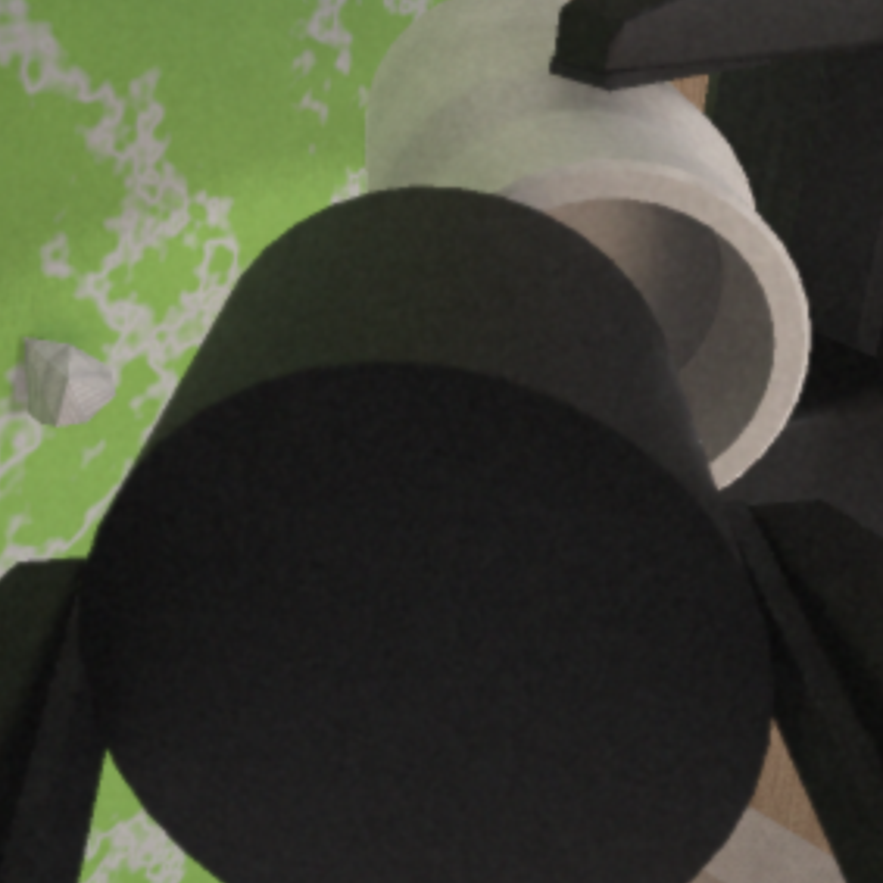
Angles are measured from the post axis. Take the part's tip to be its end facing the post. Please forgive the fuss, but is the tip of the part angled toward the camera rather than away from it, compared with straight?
No

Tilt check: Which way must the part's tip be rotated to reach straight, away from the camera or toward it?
The tip must be rotated 4° toward the camera.

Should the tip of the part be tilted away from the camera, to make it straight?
No

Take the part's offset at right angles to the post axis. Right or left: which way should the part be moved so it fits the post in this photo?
right

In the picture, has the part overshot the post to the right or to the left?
It has overshot to the left.

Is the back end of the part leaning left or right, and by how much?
Left, 5°

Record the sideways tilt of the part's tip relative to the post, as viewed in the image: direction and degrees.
Right, 5°

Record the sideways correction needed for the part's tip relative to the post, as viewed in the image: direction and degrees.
Left, 5°
